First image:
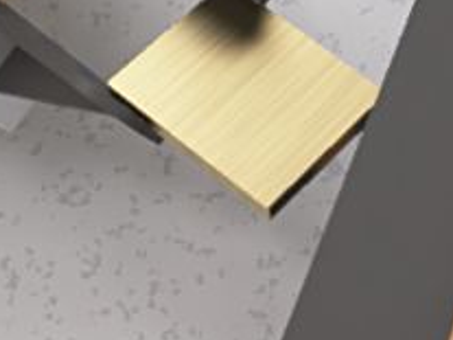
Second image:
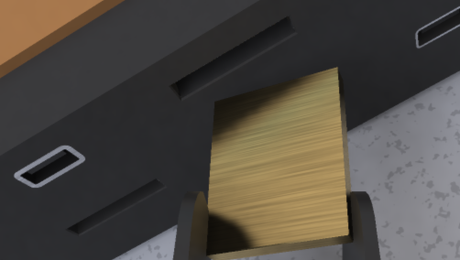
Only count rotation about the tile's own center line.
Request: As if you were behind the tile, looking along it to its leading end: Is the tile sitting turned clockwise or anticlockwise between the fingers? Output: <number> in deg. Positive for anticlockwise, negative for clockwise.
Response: 23
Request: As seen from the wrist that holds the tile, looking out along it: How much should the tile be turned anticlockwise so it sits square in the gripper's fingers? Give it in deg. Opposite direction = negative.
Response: -23
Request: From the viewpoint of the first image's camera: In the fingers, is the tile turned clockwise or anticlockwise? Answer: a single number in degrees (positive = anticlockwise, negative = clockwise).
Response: -23
